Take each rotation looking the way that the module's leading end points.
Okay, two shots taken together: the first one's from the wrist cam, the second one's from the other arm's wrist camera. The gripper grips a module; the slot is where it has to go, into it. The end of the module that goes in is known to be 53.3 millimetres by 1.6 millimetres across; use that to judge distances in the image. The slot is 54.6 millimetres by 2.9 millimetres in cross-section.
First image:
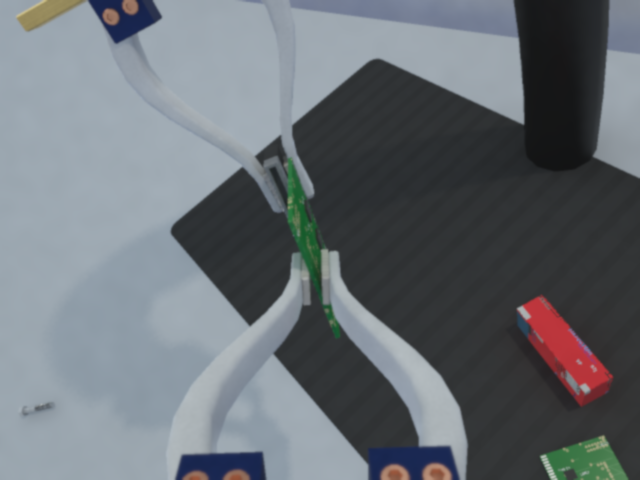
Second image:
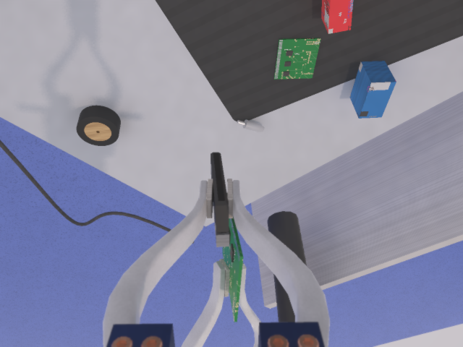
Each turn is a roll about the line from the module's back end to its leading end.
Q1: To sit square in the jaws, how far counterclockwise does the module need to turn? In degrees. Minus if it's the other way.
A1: -15
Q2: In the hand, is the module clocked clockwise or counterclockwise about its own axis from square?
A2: Counterclockwise
